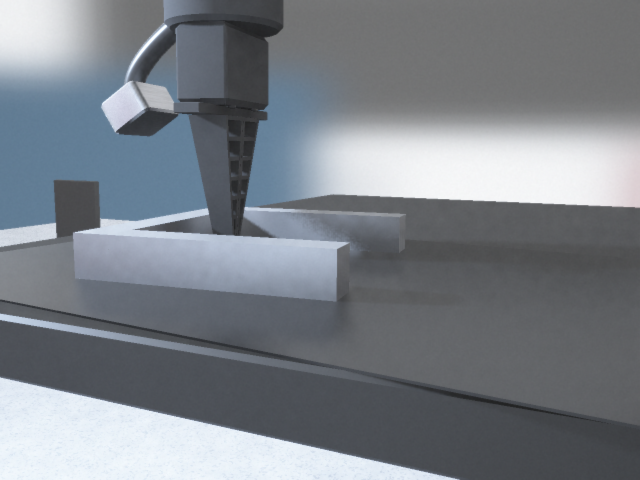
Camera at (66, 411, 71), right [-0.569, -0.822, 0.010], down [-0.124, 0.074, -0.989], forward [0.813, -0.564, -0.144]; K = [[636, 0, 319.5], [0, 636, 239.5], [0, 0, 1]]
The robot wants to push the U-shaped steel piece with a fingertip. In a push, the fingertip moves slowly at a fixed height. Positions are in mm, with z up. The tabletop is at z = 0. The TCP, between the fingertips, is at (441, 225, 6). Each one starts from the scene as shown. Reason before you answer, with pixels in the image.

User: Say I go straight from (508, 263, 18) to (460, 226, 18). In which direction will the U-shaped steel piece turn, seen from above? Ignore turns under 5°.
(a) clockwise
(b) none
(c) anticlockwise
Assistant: Center of mass: (236, 240)
Path: (136, 220) to (213, 224)
Looking along the push, its line passes 24 mm left of the center of mass.
Pushing on the left turns it clockwise.
Answer: a

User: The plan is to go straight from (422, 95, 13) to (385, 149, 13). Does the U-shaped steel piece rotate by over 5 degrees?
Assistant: Center of mass: (236, 240)
Path: (395, 225) to (370, 236)
Looking along the push, its line passes 75 mm left of the center of mass.
Pushing on the left turns it clockwise.
Answer: Yes

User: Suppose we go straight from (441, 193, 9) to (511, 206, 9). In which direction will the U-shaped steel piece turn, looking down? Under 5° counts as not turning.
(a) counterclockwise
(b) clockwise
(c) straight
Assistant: Center of mass: (236, 240)
Path: (269, 237) to (209, 227)
Looking along the push, its line passes 38 mm right of the center of mass.
Pushing on the right turns it counterclockwise.
Answer: a

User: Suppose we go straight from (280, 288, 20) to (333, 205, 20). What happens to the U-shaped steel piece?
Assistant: Center of mass: (236, 240)
Path: (267, 276) to (351, 243)
Looking along the push, its line passes 87 mm right of the center of mass.
Pushing on the right turns it counterclockwise.
Answer: It slides, and turns counterclockwise by about 15° (seen from above).
